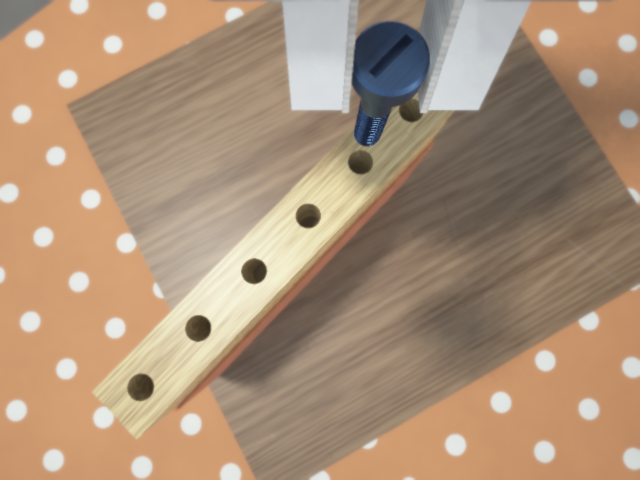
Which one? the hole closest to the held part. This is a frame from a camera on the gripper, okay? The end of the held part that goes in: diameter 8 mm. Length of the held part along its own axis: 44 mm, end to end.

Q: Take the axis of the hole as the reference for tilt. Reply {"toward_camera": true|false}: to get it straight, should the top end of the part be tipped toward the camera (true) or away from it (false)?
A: {"toward_camera": false}
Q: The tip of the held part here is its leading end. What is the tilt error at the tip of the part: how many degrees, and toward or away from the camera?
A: 2° away from the camera
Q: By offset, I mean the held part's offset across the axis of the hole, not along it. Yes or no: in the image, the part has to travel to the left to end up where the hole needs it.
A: No
